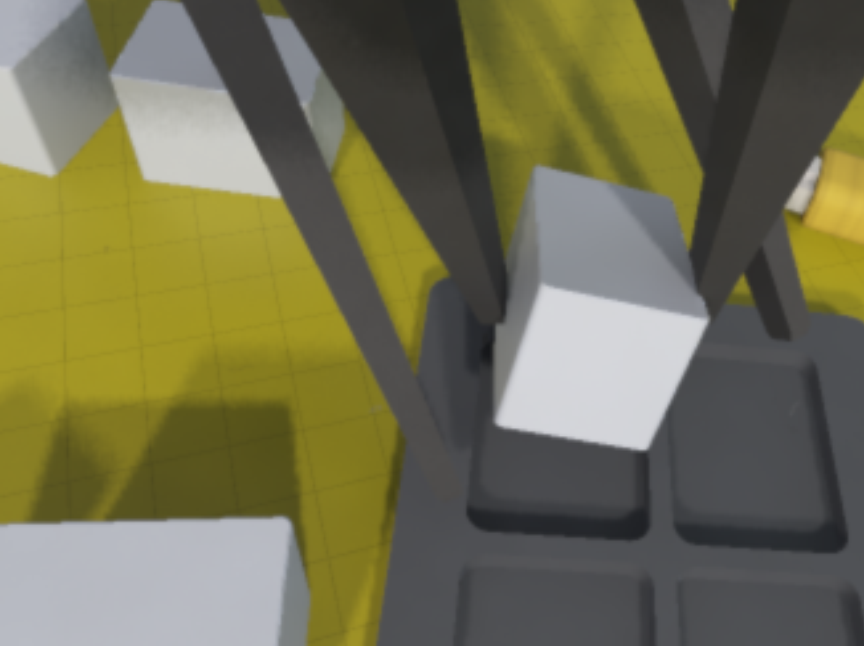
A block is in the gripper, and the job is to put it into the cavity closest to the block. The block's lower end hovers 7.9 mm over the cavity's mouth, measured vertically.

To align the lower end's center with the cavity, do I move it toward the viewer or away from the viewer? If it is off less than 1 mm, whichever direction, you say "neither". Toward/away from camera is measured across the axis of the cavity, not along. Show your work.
Lower end at (566, 365), cavity at (562, 424)
Gap along the axis ≈ 7.9 mm
Pushed straight in, it lands at (560, 391)
Its miss has a component of 31.5 px away from the viewer
Scale that way ≈ 5.15 px/mm
Offset = 31.5 / 5.15 = 6.1 mm
So: Toward

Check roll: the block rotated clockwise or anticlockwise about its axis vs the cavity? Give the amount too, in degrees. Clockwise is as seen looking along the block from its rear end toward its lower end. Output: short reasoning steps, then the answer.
Across its lower end, its midline runs from (494, 351) to (635, 378)
Matched to the cavity, that would run from (494, 350) to (635, 378)
So it's rolled about 1° anticlockwise
So: 1 deg anticlockwise

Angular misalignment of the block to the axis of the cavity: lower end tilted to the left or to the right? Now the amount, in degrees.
6 deg left

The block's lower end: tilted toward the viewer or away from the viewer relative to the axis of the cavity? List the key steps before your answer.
If it were straight, the block would be seen about 35° from end-on
It's seen about 53° from end-on
Its rear end leans 53 - 35 = 18° away from the viewer, so its lower end points toward the viewer
So: Toward

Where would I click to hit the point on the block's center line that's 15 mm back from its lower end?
(594, 291)

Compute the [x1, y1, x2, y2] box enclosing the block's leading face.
[493, 289, 649, 452]

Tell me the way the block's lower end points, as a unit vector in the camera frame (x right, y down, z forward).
[-0.30, 0.79, 0.54]

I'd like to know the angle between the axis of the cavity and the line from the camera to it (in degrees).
31

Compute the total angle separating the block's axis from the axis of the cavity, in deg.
19
